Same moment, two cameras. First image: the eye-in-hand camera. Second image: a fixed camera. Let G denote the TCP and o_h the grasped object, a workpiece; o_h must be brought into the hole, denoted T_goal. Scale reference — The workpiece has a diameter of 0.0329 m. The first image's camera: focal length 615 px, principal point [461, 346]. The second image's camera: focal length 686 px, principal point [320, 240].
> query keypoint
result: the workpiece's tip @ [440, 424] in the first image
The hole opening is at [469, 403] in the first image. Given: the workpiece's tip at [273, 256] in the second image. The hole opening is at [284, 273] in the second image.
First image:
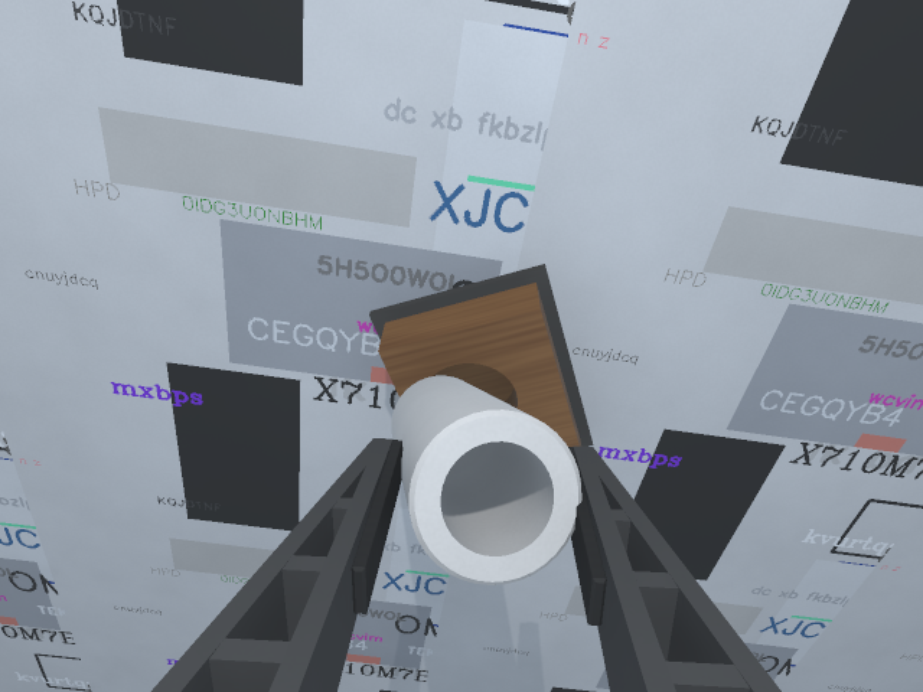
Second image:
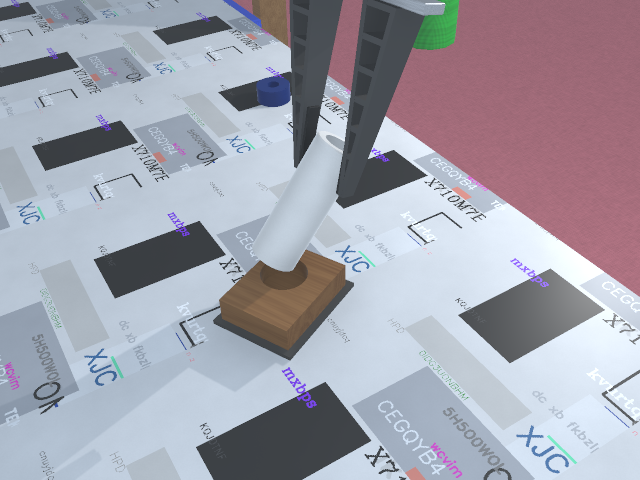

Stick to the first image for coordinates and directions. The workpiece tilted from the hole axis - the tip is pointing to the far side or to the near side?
far side
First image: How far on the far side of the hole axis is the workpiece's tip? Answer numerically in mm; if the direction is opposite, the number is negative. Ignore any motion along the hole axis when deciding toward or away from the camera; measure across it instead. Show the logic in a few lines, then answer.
The first image: tip at [440, 424], hole at [469, 403]
The second image: tip at [273, 256], hole at [284, 273]
Let g be the gap along the axis, d the offset away from the first image's camera, and s the offset to the right in the first image
s ≈ -9.3 mm
In the first image it looks 7.5 mm out along the axis: 0.62 g + 0.78 d + 0.03 s = 7.5
In the second image it looks 12.3 mm out along the axis: 0.74 g - 0.36 d - 0.57 s = 12.3
Solving: g = 10.3 mm, d = 1.8 mm
=> 1.8
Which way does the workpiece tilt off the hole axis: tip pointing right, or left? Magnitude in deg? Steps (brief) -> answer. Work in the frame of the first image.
Tip at [440, 424]
50 mm back along its center line: [463, 454]
If it were straight, that would be at [430, 547]
The difference has a component of 28.0 px right
At about 3.86 px/mm, that's 28.0 / 3.86 = 7.3 mm
Its rear end leans asin(7.3 / 50) = 8° that way, so its tip points left
=> left, 8°
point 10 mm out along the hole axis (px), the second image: [283, 262]
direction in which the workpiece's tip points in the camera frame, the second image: [-0.49, 0.78, 0.38]
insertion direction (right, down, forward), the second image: [0.02, 0.77, 0.64]
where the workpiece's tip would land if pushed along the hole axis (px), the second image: [274, 267]
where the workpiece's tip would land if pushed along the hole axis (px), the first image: [442, 405]
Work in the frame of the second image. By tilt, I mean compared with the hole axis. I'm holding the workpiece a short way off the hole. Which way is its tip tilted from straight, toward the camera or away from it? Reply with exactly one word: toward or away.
toward
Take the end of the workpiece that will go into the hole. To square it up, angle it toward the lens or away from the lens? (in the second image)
Away from the lens
